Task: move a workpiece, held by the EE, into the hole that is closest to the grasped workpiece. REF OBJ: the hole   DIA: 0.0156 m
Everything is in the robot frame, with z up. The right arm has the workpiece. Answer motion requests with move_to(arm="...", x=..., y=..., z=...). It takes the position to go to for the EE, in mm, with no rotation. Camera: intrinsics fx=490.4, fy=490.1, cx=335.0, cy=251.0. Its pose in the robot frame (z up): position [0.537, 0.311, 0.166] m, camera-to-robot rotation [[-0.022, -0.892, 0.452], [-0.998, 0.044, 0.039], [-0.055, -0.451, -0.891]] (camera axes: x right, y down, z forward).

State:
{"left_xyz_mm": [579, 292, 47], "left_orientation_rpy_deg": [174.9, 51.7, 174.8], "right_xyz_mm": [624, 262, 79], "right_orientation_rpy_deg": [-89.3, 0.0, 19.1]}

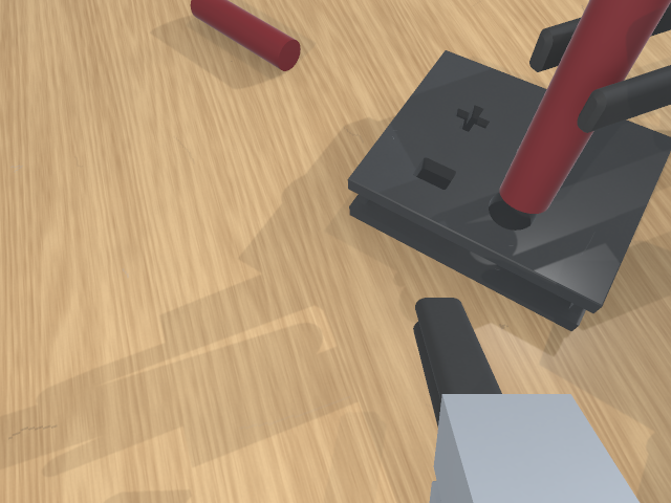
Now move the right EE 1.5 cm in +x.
move_to(arm="right", x=639, y=262, z=79)
